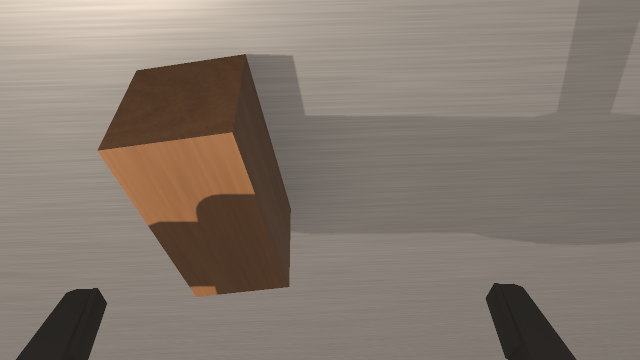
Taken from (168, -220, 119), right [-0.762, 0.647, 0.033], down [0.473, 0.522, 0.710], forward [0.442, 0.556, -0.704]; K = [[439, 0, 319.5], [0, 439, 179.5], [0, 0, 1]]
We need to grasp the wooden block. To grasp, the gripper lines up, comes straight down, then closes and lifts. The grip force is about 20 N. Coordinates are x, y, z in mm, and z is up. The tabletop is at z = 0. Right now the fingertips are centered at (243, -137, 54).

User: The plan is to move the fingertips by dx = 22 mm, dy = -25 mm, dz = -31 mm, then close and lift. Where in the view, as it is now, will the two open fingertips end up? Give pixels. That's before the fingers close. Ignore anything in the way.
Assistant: (26, 203) and (366, 202)

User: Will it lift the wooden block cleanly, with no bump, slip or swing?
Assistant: Yes

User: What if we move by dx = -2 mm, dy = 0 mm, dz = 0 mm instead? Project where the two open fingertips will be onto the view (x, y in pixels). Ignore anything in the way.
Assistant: (106, 292) and (494, 287)

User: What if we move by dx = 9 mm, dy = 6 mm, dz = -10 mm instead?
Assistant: (114, 283) and (460, 279)

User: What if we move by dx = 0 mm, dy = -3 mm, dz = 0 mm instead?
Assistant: (93, 290) and (484, 286)

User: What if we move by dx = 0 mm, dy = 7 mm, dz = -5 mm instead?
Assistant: (129, 288) and (493, 283)

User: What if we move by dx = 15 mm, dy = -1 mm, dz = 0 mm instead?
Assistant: (72, 312) and (441, 306)

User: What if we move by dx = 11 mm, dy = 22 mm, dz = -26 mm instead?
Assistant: (166, 264) and (466, 261)

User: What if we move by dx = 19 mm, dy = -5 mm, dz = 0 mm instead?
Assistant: (51, 311) and (422, 306)
